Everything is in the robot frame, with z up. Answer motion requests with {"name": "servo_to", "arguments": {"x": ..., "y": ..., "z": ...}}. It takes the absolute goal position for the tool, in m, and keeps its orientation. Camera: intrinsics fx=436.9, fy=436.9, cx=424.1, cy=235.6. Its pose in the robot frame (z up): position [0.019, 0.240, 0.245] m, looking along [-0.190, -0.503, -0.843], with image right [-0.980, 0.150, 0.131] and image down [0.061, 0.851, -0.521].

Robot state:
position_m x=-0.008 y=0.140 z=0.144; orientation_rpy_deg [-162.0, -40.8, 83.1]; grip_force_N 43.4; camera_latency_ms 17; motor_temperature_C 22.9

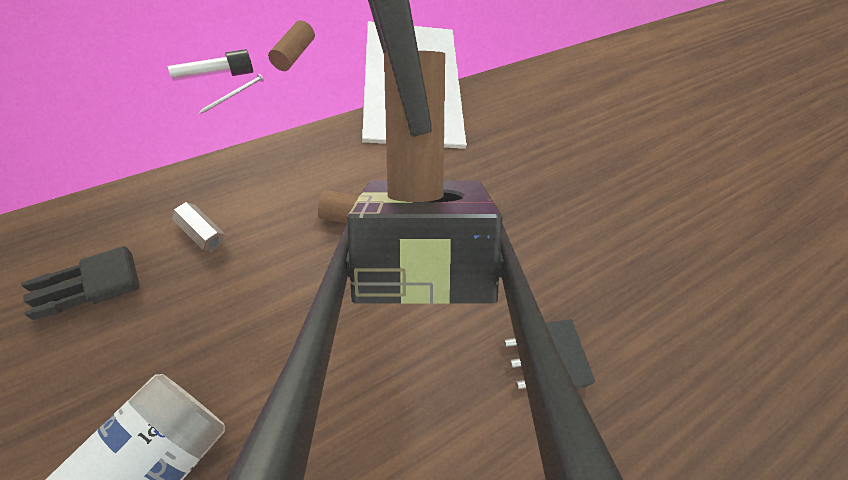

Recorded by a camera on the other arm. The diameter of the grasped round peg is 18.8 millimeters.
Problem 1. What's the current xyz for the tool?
x=-0.008 y=0.140 z=0.144
